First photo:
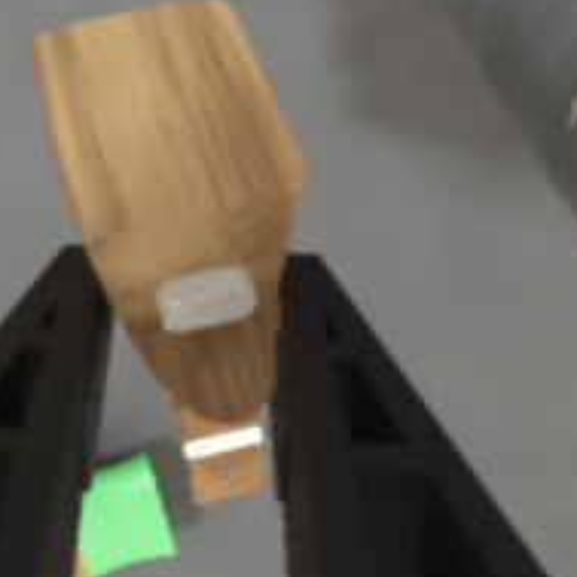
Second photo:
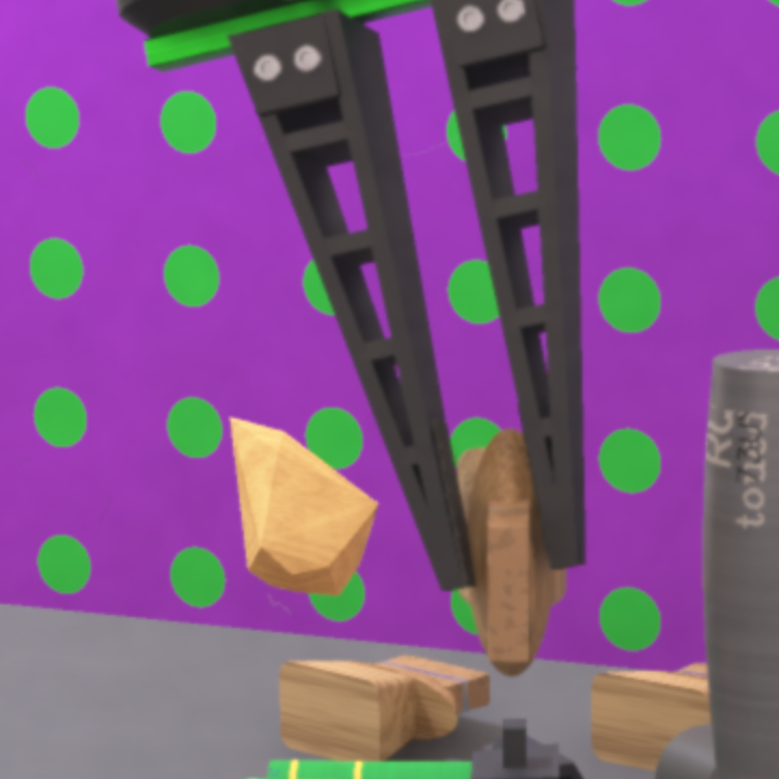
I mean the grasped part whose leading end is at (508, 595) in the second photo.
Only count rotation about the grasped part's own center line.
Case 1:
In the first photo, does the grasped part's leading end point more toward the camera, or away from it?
away
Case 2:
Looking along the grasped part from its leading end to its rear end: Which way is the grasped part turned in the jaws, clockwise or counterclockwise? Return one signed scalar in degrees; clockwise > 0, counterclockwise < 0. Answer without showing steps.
14
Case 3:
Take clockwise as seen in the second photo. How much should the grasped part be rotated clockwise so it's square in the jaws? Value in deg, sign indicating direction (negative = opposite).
-14
